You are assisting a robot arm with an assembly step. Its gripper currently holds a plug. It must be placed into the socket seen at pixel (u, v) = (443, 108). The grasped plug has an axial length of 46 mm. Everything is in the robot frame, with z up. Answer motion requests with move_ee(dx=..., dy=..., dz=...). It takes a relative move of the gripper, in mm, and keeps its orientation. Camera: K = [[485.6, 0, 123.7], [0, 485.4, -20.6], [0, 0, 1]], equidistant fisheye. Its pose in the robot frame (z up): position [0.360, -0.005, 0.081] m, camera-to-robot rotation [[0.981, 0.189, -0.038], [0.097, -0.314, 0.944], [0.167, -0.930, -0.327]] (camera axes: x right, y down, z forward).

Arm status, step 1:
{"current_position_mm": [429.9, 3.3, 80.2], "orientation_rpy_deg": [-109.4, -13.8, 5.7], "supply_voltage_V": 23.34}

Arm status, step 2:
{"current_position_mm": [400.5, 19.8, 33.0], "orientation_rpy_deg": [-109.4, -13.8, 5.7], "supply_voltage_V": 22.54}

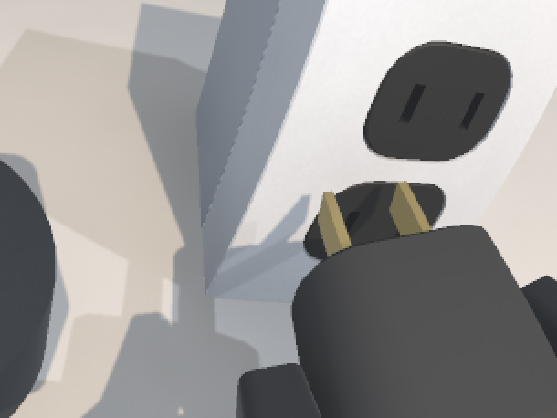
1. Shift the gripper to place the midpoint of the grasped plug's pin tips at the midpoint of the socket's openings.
move_ee(dx=9.1, dy=3.4, dz=16.6)
